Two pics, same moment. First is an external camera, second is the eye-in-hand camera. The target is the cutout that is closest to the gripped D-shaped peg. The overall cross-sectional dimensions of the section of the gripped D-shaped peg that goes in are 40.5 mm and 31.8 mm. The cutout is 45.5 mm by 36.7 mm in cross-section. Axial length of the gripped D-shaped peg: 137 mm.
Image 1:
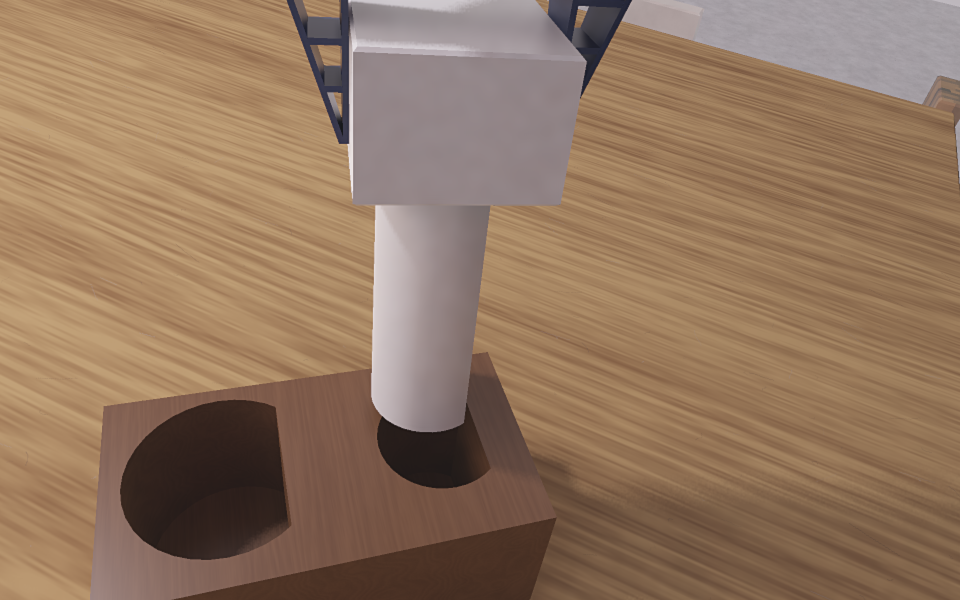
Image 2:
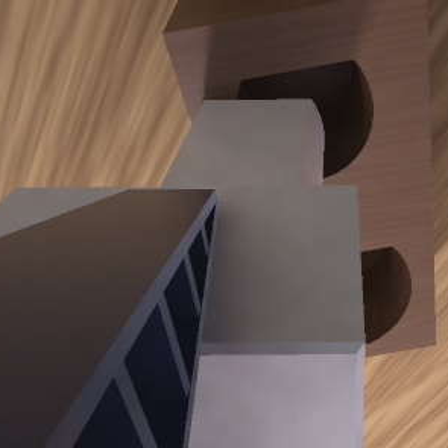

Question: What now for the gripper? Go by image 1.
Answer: Tilt the gripped D-shaped peg's tail end 6.0° closer to the camera, pivoting on its leading end. Twist it 7.5° counterclockwise, as seen from its tail end. Shift the gripped D-shaped peg 7 mm right and 14 mm closer to the camera. Then guide it straight in.

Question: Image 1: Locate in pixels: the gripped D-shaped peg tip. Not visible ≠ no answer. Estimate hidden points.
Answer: (426, 395)

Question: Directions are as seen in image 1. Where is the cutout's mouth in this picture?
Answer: (439, 435)

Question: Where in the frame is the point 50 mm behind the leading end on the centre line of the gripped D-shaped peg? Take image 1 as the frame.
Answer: (434, 284)

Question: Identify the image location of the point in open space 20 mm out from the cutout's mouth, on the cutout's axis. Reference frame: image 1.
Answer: (444, 399)

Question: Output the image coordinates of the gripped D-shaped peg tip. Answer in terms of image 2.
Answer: (262, 135)

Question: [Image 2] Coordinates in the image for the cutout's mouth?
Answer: (305, 115)

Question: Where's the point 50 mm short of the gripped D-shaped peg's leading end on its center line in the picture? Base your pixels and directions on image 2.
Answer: (243, 209)

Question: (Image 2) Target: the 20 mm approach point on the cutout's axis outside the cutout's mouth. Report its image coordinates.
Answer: (309, 139)

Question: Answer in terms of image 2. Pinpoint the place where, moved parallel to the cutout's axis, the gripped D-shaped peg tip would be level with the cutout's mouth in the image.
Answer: (262, 129)

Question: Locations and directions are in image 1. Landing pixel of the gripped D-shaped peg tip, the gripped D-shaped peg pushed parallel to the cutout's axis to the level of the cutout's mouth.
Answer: (425, 404)

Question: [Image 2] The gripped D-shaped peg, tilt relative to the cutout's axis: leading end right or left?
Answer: Right
